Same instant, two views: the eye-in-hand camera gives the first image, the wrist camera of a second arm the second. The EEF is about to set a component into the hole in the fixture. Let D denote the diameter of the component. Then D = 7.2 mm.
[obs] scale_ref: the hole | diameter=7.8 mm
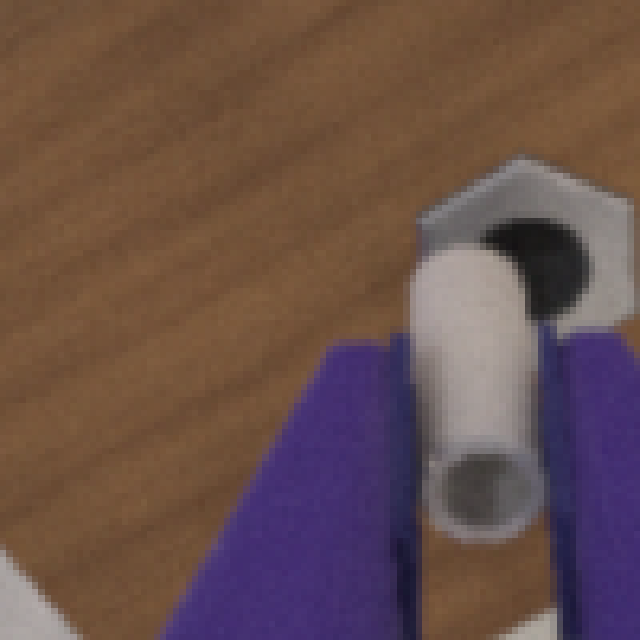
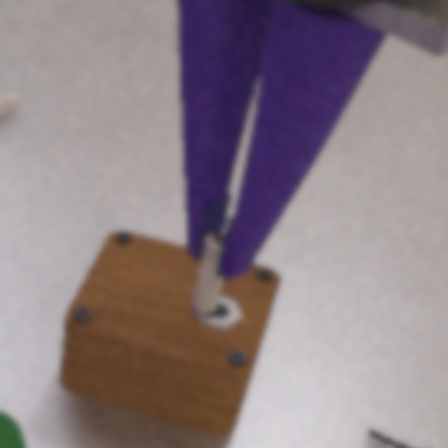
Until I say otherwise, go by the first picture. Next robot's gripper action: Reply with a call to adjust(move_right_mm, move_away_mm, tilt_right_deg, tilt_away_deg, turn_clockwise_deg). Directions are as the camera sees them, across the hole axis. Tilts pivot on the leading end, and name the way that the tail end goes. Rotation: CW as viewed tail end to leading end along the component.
adjust(4.1, -1.4, -1, 0, 0)
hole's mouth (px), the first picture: [529, 270]
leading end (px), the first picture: [465, 296]
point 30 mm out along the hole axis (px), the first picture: [554, 537]
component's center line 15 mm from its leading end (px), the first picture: [477, 419]
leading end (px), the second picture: [203, 304]
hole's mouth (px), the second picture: [217, 310]
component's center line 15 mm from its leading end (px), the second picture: [214, 263]
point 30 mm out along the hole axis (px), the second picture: [238, 224]
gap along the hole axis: 0.2 mm
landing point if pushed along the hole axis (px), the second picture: [203, 304]
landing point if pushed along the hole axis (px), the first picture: [465, 294]

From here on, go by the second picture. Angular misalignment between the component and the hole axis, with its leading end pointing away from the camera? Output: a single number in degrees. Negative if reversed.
1

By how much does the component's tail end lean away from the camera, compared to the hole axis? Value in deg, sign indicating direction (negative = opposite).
-1
